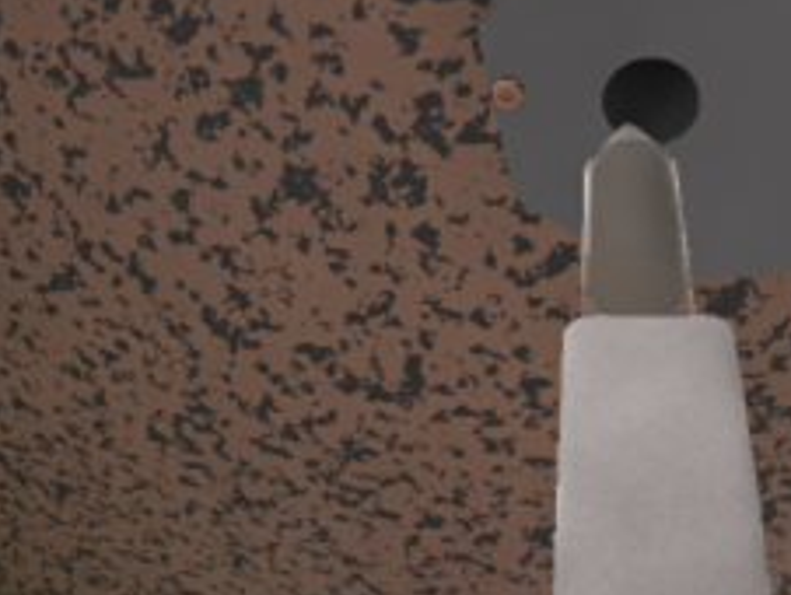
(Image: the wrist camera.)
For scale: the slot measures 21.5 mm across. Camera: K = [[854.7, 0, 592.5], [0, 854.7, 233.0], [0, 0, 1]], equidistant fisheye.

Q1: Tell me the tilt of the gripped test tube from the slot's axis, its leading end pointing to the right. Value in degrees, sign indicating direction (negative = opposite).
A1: -1
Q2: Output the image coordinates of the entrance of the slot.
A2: (651, 102)
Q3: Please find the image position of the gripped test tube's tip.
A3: (628, 133)
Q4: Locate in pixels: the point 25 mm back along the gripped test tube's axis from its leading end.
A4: (632, 206)
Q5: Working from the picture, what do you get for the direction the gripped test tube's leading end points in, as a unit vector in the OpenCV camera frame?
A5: [0.00, -0.62, 0.78]
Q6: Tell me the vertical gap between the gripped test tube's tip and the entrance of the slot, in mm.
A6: 11.2
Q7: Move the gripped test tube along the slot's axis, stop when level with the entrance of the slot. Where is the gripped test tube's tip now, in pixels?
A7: (628, 108)
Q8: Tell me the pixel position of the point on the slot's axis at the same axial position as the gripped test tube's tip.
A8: (653, 127)
